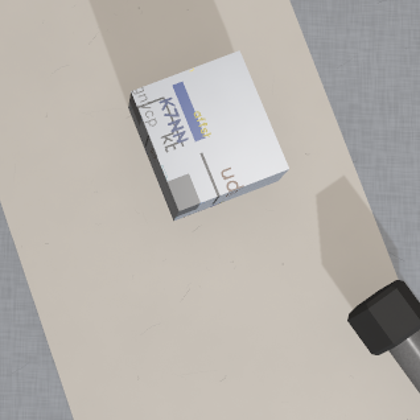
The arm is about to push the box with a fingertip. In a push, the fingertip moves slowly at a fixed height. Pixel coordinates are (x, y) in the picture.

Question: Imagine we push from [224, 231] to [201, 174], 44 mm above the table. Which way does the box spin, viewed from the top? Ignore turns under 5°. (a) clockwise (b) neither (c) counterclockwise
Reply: a
